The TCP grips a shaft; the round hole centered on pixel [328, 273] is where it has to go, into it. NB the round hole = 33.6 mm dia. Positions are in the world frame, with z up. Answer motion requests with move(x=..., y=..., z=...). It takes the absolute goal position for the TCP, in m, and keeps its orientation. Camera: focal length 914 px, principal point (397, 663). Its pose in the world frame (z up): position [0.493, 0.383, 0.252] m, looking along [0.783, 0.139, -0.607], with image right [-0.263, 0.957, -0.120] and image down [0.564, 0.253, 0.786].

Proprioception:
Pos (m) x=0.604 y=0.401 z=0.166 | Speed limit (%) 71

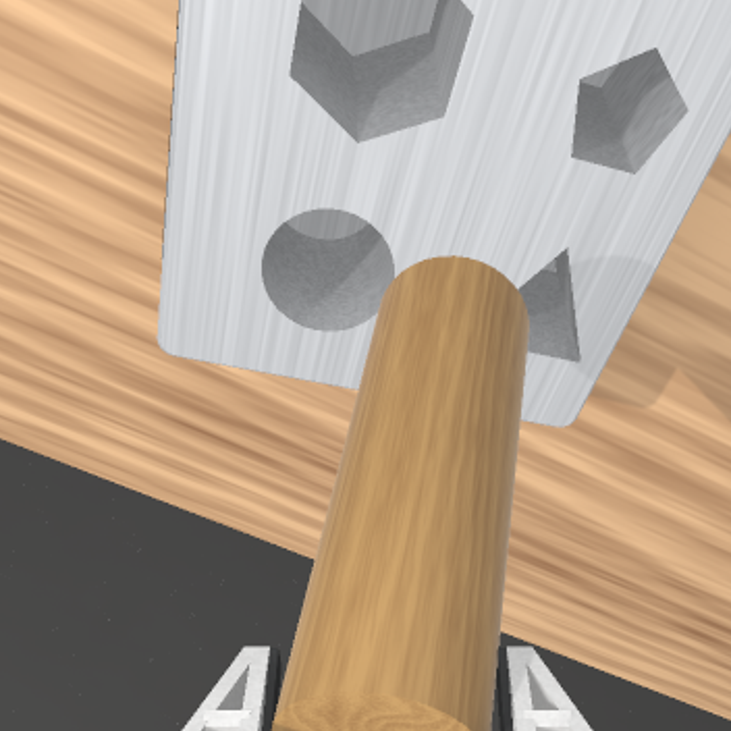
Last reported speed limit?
71%
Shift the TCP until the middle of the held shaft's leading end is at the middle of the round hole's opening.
move(x=0.627, y=0.372, z=0.123)
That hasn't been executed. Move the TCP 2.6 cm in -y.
move(x=0.604, y=0.375, z=0.166)
